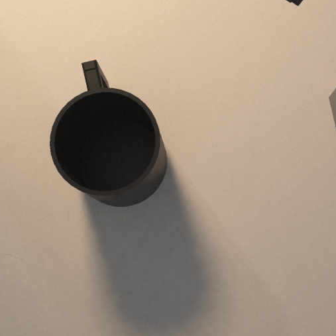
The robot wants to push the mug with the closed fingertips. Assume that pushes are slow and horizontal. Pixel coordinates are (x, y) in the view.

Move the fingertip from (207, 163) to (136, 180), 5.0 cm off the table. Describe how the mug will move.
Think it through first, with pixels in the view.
In the view, it goes mostly left.
The center of mass is at (113, 146).
The push's line passes below the center of mass.
Pushing left, below the center of mass, turns it clockwise.
Answer: It slides, and turns clockwise by about 35° (seen from above).
